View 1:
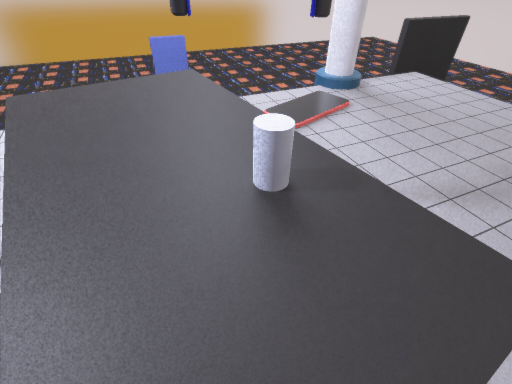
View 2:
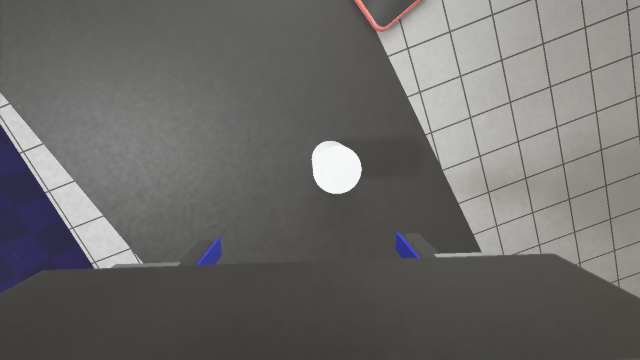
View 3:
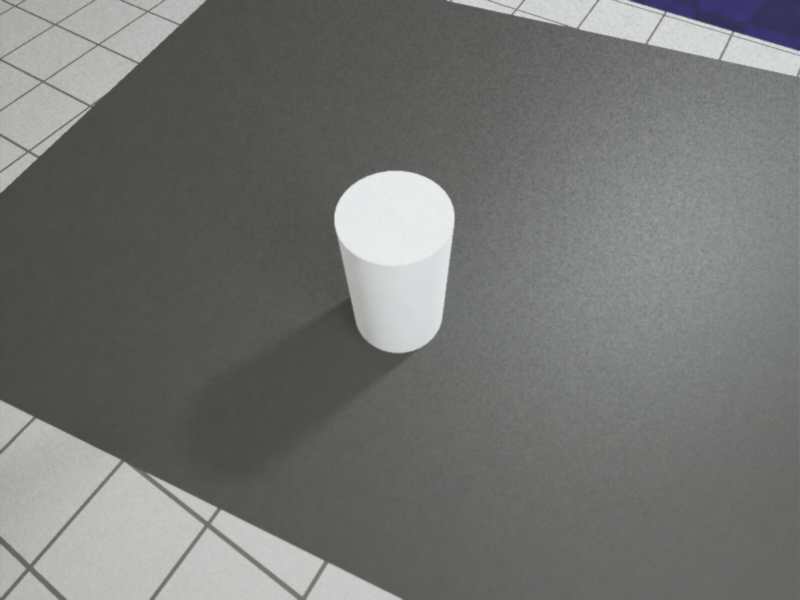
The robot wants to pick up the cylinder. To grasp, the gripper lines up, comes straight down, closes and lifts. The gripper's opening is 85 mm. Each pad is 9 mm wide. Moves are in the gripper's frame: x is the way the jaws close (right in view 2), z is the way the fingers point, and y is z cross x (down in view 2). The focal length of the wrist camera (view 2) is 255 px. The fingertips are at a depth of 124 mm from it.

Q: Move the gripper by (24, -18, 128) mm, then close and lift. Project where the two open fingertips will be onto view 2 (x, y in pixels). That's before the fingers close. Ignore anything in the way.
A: (289, 165) and (376, 164)

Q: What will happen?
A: It's held firmly, and lifts cleanly.

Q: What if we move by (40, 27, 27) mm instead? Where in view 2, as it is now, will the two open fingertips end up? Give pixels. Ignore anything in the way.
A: (306, 264) and (442, 260)

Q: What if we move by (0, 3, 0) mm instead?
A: (222, 250) and (395, 245)

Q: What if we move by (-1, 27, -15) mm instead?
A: (212, 317) and (401, 309)

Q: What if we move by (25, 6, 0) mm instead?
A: (273, 256) and (443, 250)

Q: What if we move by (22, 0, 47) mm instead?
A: (278, 212) and (404, 209)

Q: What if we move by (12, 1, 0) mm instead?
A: (247, 248) and (420, 242)

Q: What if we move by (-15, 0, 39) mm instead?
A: (218, 217) and (352, 214)
